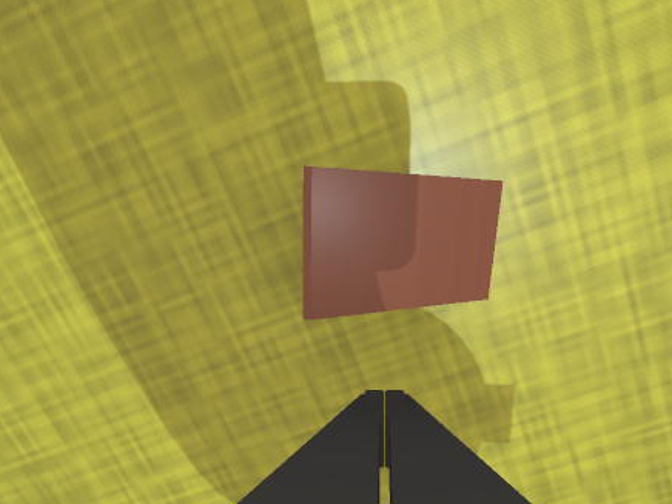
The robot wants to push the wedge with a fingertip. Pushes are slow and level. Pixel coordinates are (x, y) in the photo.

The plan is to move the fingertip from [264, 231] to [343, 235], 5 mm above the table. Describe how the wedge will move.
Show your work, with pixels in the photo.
In the photo, it goes mostly right.
The center of mass is at [384, 239].
The push's line passes through the center of mass.
Pushing right, through the center of mass, slides it with almost no turn.
Answer: It slides along with almost no turn.
